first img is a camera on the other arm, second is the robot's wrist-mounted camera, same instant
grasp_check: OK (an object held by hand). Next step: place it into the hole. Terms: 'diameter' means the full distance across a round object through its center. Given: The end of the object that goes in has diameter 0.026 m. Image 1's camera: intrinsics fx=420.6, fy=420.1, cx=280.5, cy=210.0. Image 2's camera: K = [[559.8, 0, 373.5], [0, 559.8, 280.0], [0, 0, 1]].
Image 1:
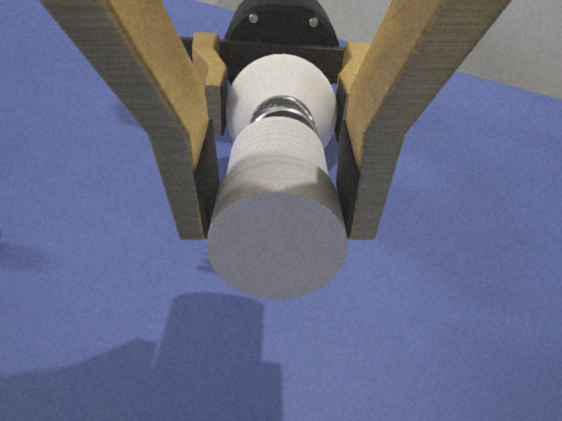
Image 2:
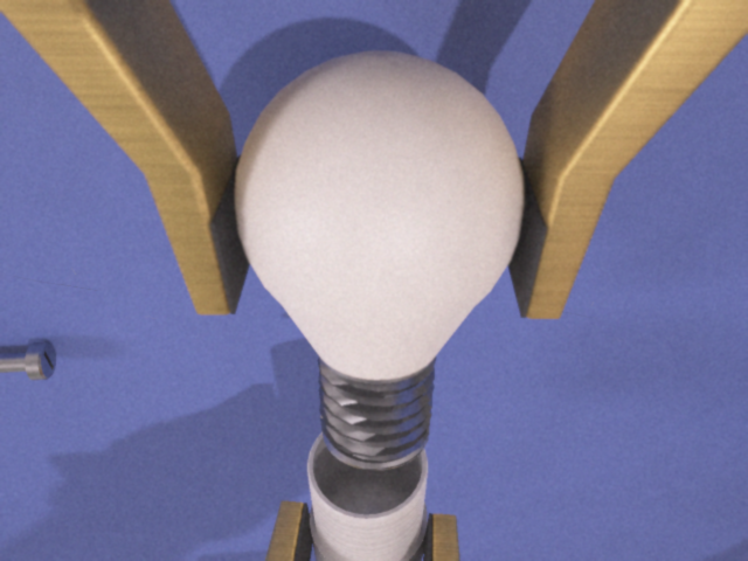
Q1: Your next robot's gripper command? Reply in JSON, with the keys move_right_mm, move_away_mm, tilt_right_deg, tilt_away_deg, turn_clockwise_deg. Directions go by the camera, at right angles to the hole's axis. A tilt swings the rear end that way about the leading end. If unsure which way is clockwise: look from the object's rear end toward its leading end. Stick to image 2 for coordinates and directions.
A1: {"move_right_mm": -2.0, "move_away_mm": -0.5, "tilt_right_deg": -1, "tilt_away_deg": -12, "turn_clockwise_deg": 0}
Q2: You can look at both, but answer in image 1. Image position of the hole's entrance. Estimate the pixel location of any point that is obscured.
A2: (277, 160)
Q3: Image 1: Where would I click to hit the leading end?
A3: (283, 144)
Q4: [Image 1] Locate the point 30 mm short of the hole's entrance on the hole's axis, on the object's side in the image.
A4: (277, 122)
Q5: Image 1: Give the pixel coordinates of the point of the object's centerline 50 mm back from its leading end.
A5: (281, 116)
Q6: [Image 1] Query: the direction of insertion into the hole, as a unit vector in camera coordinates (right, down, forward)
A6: [0.01, 0.58, -0.82]
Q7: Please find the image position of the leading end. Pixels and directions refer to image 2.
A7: (375, 431)
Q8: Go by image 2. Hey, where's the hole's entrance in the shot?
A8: (367, 461)
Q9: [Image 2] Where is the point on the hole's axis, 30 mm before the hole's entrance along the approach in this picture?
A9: (366, 385)
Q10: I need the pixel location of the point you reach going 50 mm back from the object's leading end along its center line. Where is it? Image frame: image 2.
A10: (378, 238)
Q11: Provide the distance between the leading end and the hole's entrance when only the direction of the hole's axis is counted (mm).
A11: 12.2 mm
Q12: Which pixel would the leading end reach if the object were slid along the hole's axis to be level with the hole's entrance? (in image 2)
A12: (375, 459)
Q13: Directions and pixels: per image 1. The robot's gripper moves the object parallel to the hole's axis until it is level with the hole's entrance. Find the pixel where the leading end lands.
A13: (283, 161)
